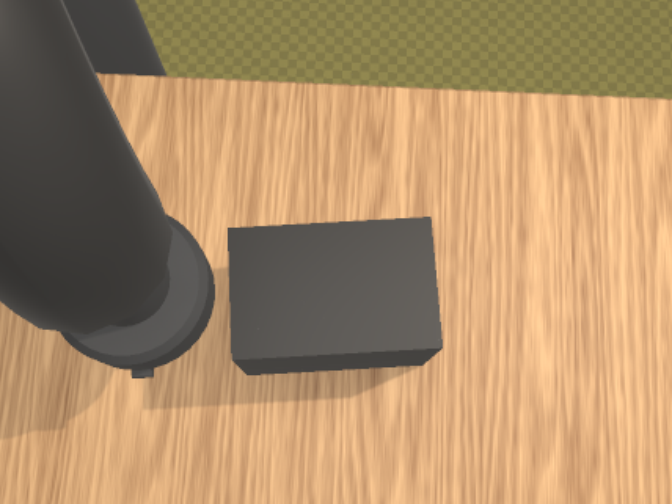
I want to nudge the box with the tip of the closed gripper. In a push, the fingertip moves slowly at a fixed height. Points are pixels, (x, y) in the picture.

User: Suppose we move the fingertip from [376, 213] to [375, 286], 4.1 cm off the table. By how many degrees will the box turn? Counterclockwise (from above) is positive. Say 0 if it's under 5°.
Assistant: -21

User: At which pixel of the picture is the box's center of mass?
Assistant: [332, 301]

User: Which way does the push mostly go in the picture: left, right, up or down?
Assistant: down
